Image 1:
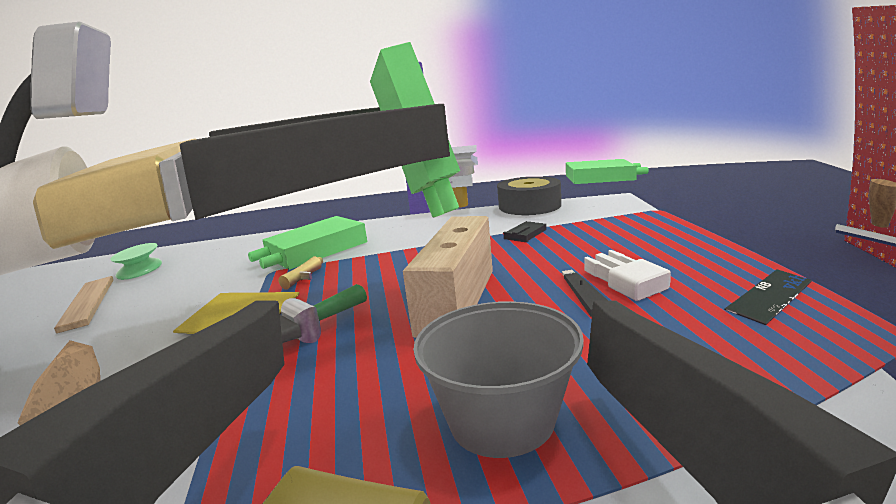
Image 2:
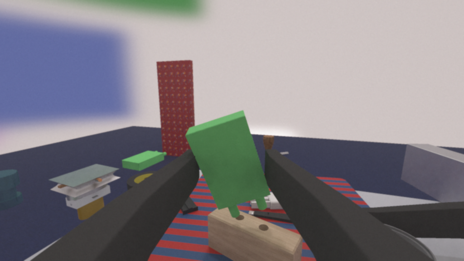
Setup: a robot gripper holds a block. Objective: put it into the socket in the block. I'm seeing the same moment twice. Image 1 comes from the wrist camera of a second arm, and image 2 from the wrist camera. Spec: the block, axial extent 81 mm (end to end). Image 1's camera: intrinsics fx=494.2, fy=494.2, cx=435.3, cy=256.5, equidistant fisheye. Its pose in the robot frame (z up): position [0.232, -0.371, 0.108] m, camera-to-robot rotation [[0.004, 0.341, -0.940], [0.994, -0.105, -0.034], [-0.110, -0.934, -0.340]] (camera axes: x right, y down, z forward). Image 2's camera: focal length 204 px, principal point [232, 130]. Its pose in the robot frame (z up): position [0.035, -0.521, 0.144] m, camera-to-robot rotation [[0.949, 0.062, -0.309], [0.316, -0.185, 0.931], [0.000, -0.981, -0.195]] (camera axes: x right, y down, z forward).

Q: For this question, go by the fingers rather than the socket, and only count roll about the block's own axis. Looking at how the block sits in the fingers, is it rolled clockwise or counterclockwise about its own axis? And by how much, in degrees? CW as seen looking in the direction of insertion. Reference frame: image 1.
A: 2° counterclockwise

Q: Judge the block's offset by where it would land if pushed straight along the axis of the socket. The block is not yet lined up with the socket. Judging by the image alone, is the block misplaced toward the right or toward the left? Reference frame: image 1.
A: Toward the left

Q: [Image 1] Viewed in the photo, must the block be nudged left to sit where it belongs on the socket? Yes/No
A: No

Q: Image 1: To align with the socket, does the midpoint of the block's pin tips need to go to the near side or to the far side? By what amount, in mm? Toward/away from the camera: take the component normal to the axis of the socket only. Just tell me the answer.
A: 1 mm to the near side

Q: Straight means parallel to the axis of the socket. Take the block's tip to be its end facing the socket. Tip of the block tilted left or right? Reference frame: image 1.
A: Right

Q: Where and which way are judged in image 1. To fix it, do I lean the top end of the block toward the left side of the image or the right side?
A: Right side

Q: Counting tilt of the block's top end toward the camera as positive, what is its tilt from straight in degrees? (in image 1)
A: -15°

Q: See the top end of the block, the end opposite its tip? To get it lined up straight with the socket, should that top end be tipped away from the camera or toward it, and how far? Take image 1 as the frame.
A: Toward the camera, 15 degrees.

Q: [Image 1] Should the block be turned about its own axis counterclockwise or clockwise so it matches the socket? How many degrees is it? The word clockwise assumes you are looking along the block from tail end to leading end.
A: 35° clockwise

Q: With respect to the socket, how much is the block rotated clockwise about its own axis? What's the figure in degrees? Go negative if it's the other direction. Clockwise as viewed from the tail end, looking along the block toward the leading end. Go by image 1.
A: -35
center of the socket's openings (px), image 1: [454, 237]
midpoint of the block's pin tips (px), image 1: [445, 213]
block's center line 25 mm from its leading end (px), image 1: [427, 165]
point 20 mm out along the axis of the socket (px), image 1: [450, 197]
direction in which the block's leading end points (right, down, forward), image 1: [0.35, 0.93, 0.07]
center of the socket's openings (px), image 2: [251, 222]
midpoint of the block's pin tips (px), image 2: [249, 211]
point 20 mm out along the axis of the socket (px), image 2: [251, 200]
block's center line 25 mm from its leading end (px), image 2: [240, 186]
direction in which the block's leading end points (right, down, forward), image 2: [0.32, 0.89, 0.33]
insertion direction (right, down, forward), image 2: [0.00, 0.98, 0.20]
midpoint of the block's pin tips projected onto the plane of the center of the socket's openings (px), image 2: [249, 224]
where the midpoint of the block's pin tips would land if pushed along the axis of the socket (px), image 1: [448, 237]
